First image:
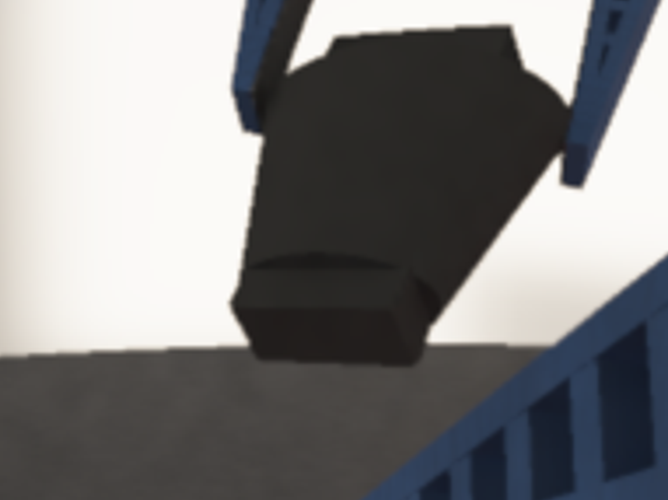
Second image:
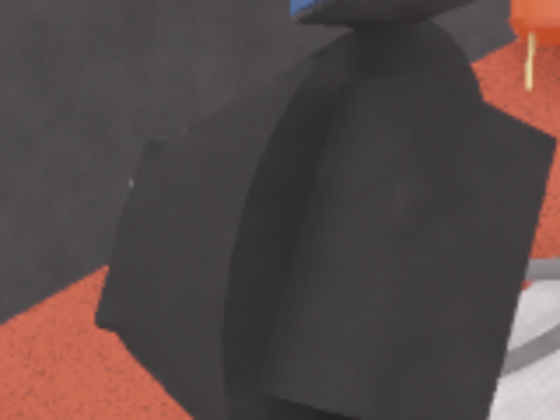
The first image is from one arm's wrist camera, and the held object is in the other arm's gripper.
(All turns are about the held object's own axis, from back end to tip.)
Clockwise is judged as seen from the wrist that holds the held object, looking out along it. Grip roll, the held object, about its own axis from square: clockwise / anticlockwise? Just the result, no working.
clockwise
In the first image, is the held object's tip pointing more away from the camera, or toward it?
toward
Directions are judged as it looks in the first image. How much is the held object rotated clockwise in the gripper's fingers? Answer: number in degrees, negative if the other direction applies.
-17
